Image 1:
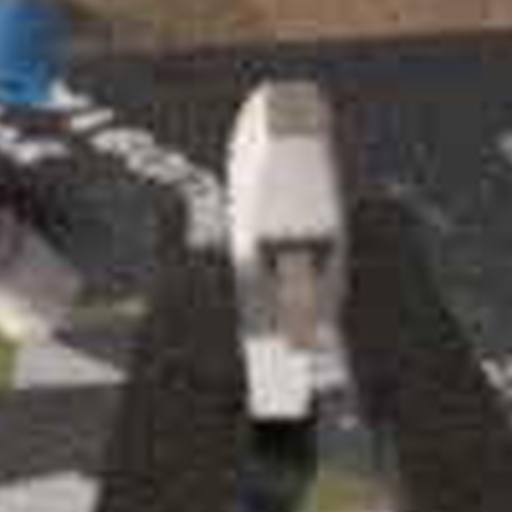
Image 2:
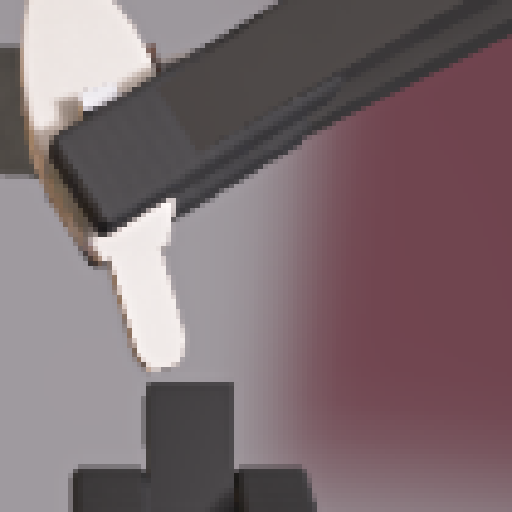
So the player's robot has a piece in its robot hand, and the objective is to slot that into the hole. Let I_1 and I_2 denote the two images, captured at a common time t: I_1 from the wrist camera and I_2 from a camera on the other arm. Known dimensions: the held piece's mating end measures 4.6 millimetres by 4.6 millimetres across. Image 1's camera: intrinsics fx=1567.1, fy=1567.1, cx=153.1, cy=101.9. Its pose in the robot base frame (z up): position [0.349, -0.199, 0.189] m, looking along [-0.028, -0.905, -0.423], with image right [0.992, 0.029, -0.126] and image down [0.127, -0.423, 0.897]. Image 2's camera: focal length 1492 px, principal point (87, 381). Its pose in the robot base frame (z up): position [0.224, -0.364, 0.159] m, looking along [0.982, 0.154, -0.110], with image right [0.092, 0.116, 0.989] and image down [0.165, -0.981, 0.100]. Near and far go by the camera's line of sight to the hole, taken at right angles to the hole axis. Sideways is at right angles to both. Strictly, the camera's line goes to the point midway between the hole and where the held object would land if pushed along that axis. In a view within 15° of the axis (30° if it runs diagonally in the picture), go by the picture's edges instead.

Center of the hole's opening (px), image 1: (276, 432)
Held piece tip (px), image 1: (277, 403)
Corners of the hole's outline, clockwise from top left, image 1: (250, 406), (301, 409), (302, 459), (250, 456)
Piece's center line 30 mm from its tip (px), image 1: (288, 175)
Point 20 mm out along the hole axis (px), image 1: (310, 348)
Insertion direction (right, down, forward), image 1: [-0.07, 0.52, 0.85]
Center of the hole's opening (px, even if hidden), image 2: (187, 389)
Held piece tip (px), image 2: (164, 368)
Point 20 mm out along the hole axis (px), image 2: (184, 183)
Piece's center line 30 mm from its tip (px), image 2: (79, 64)
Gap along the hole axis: 2 mm
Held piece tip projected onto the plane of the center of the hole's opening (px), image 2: (164, 389)
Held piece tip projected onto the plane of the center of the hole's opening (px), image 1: (274, 410)
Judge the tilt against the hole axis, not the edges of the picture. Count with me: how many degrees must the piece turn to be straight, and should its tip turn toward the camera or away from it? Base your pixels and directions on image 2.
6.9 degrees, toward the camera.
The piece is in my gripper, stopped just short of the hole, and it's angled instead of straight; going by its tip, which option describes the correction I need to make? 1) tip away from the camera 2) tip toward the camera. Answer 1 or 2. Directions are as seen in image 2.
2
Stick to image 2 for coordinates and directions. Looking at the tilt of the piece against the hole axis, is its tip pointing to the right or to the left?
Right
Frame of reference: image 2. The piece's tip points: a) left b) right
b
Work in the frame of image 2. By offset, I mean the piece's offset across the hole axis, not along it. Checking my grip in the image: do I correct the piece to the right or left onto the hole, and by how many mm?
Right, 2 mm
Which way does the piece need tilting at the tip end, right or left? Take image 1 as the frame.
Left
